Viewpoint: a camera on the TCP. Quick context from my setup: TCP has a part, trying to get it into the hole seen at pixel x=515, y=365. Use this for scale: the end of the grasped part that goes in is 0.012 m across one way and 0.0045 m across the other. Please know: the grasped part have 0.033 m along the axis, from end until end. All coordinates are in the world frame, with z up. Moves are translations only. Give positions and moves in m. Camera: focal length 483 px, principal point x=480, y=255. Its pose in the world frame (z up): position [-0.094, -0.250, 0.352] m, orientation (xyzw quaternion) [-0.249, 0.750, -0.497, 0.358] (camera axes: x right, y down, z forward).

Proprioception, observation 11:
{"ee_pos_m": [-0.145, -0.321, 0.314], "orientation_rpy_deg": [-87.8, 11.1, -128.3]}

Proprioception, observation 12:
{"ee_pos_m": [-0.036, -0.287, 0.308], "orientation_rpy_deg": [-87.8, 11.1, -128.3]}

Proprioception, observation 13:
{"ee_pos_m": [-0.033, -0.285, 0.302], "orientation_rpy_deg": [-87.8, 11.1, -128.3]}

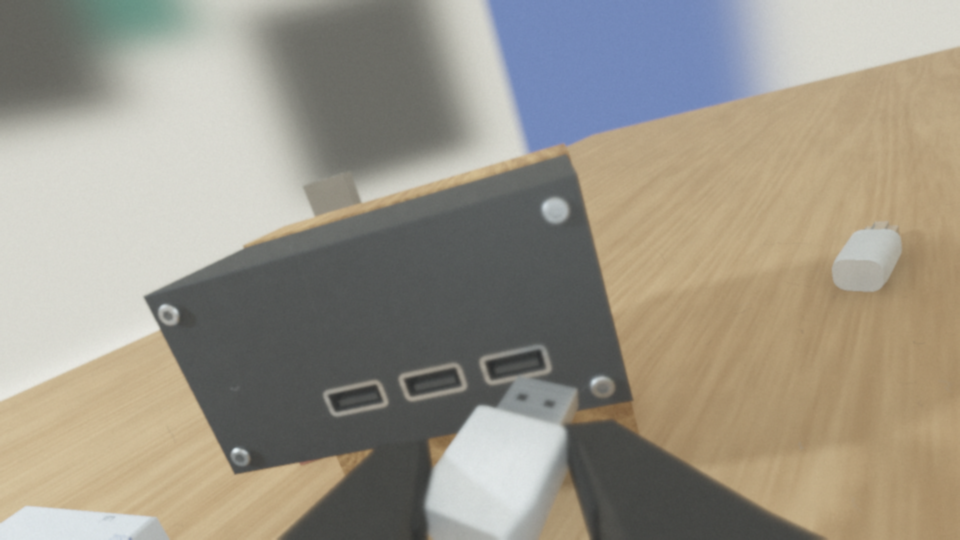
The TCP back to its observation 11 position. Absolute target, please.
[-0.145, -0.321, 0.314]

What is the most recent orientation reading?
[-87.8, 11.1, -128.3]

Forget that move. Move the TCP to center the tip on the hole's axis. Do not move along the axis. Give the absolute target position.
[-0.028, -0.281, 0.304]
